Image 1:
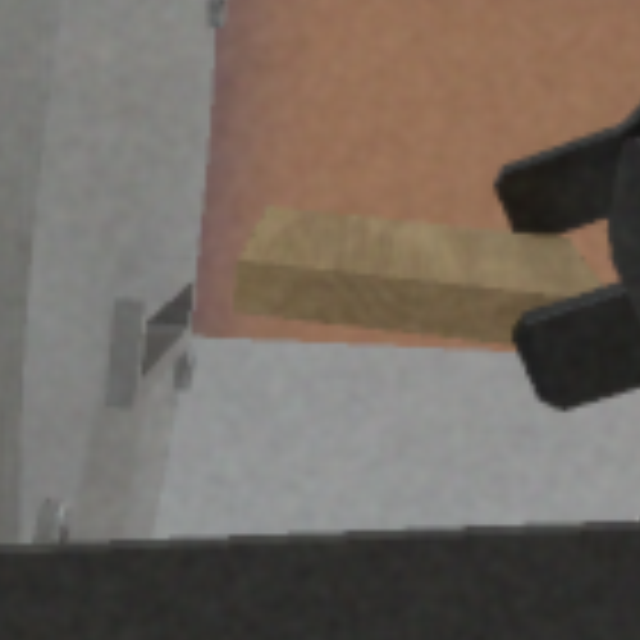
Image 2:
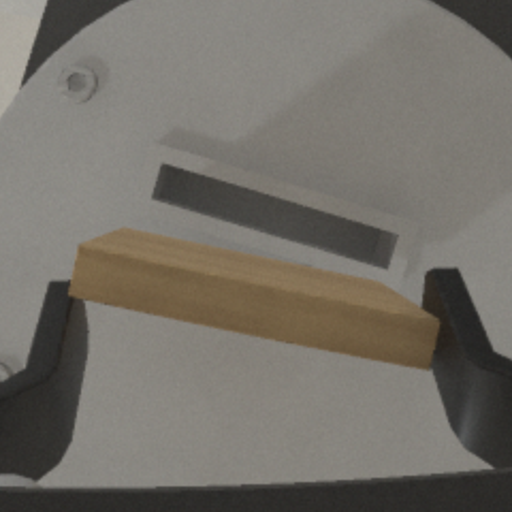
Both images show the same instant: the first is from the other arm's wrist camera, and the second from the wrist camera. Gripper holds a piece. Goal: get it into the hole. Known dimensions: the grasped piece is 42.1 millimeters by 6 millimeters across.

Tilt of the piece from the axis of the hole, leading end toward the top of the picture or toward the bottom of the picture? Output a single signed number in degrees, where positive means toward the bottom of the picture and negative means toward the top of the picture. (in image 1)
0

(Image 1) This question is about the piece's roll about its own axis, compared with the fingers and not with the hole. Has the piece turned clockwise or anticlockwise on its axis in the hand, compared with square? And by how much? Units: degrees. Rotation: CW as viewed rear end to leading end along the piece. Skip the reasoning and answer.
Clockwise, 14°

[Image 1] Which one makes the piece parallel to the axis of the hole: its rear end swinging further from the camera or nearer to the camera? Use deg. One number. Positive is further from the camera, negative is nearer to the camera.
0

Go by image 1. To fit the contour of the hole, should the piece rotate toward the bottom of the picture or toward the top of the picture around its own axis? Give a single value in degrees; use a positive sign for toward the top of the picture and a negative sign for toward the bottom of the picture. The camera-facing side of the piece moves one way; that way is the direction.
5

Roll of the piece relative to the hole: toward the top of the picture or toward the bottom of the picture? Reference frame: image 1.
Down

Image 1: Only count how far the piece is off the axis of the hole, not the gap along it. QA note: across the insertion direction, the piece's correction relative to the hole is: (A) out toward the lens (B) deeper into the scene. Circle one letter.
A

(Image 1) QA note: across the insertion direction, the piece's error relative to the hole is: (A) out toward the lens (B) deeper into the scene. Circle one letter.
B
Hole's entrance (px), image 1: (170, 324)
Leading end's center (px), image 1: (251, 253)
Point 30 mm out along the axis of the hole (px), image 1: (413, 352)
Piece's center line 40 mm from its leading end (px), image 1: (580, 289)
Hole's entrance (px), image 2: (276, 216)
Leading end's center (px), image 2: (248, 272)
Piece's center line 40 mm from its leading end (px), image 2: (256, 309)
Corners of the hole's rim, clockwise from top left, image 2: (161, 162), (398, 234), (387, 270), (150, 198)
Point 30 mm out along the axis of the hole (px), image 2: (288, 225)
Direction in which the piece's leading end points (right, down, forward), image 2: [-0.02, -0.06, 1.00]
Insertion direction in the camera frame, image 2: [-0.02, -0.07, 1.00]
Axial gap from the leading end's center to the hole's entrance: 9.1 mm
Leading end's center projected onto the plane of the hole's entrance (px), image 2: (247, 267)
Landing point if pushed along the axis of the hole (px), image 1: (179, 245)

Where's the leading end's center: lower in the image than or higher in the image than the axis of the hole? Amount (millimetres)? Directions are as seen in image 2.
Lower, 8.6 mm

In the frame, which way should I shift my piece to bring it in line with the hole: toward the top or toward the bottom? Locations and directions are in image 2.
top
